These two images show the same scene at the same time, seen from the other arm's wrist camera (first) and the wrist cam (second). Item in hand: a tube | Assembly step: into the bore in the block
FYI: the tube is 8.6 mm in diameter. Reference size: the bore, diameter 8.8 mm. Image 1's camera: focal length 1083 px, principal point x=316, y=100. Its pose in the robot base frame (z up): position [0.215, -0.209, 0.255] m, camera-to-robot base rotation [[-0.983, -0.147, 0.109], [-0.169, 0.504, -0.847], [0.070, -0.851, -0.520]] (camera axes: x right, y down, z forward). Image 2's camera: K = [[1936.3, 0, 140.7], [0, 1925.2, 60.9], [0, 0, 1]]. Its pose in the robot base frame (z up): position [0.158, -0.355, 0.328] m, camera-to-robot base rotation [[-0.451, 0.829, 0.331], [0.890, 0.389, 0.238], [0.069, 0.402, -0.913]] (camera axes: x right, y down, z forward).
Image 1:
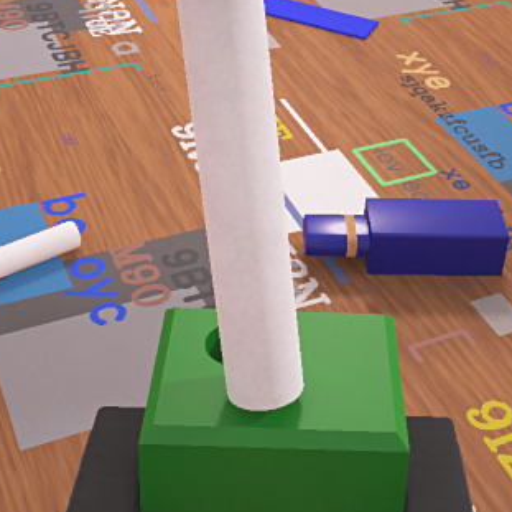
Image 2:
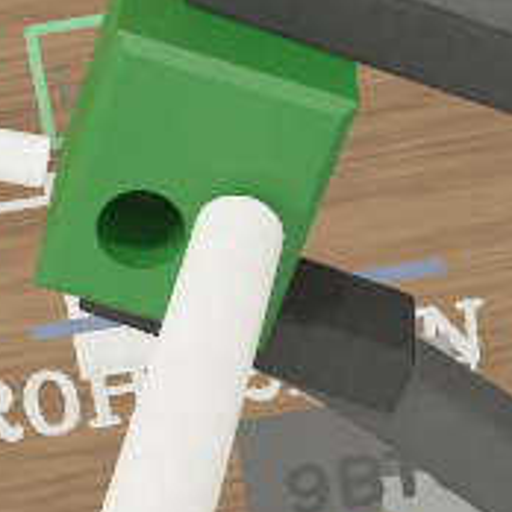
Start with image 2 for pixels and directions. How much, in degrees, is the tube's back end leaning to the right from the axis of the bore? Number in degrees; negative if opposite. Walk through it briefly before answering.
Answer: Leading end at x=239, y=233
30 mm back along its center line: x=183, y=427
If it were straight, that would be at x=238, y=405
The difference has a component of 53.7 px to the left
At about 12.08 px/mm, that's 53.7 / 12.08 = 4.4 mm
Its back end leans asin(4.4 / 30) = 8° that way, so its leading end points to the right
Answer: -8
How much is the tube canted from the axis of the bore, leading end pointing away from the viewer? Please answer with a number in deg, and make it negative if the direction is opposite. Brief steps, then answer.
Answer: Leading end at x=239, y=233
30 mm back along its center line: x=183, y=427
If it were straight, that would be at x=238, y=405
The difference has a component of 29.1 px away from the viewer
At about 10.16 px/mm, that's 29.1 / 10.16 = 2.9 mm
Its back end leans asin(2.9 / 30) = 6° that way, so its leading end points toward the viewer
Answer: -6
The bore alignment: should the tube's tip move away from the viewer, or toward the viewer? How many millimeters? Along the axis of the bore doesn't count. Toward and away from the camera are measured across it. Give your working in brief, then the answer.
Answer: Image 2: leading end at x=239, y=233, bore at x=140, y=230
Image 1: leading end at x=265, y=388, bore at x=241, y=343
Let g be the gap along the axis, d the offset away from image 2's camera, and s the offset to the right in image 2
s ≈ 9.6 mm
In image 2 it looks -0.7 mm out along the axis: 0.47 g + 0.88 d - 0.05 s = -0.7
In image 1 it looks -4.9 mm out along the axis: 0.79 g - 0.13 d - 0.59 s = -4.9
Solving: g = 0.9 mm, d = -0.7 mm
Answer: away, 0.7 mm
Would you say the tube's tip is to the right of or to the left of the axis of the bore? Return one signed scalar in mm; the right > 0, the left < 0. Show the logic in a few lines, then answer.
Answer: Leading end at x=239, y=233, bore at x=140, y=230
Gap along the axis ≈ 0.9 mm
Pushed straight in, it lands at x=239, y=228
Its miss has a component of 98.3 px to the right
Scale that way ≈ 10.29 px/mm
Offset = 98.3 / 10.29 = 9.6 mm
Answer: 9.6
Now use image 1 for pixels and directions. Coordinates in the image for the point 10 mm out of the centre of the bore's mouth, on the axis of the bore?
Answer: x=242, y=273
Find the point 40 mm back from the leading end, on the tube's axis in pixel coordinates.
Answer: x=225, y=44
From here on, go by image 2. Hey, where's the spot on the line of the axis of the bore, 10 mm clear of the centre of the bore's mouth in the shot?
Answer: x=135, y=280
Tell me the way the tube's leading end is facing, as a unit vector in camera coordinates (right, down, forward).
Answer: [0.20, -0.47, 0.86]
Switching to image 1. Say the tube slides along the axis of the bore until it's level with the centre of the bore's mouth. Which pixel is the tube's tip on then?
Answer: x=265, y=394
